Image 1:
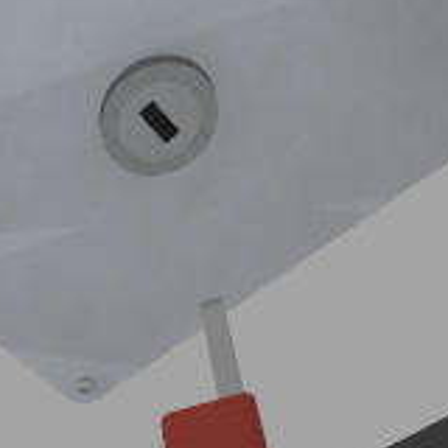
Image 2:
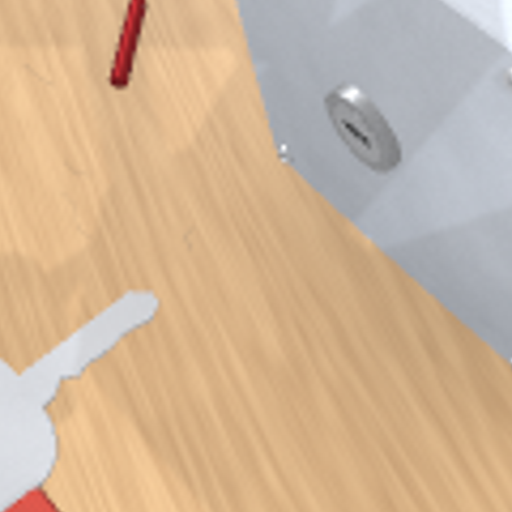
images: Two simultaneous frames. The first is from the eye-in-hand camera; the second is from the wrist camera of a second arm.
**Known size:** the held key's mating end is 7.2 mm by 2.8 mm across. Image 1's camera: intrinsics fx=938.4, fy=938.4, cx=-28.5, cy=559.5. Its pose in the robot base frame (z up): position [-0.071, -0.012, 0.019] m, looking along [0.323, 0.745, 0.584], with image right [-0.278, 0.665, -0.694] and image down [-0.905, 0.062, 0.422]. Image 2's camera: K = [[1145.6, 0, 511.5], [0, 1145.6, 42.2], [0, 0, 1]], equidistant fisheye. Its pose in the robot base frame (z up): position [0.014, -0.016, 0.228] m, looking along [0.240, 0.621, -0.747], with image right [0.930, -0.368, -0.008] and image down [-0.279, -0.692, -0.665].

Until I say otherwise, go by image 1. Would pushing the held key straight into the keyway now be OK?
No. Turn the held key 23° counterclockwise, as seen from its rear end. Move the held key 2.1 mm left and 1.4 mm to the far side. Then slide it straight in.
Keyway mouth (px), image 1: [159, 122]
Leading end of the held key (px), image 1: [212, 306]
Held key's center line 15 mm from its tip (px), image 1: [229, 386]
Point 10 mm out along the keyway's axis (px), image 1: [165, 155]
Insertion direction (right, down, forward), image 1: [0.02, -0.80, 0.60]
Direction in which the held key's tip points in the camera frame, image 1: [0.02, -0.80, 0.60]
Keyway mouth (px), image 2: [357, 133]
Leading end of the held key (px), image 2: [155, 298]
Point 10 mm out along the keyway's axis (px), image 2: [316, 163]
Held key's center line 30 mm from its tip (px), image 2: [24, 398]
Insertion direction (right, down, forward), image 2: [0.70, -0.54, 0.47]
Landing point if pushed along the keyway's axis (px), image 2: [359, 142]
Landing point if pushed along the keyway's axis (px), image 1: [170, 110]
